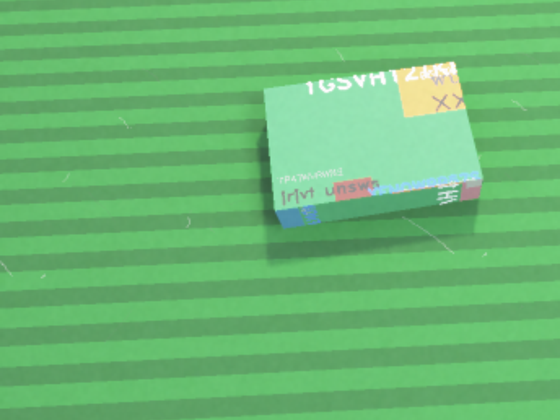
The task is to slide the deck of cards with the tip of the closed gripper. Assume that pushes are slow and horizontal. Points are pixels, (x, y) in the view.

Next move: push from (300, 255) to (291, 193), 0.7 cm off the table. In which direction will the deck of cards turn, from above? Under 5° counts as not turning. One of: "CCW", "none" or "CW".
CW
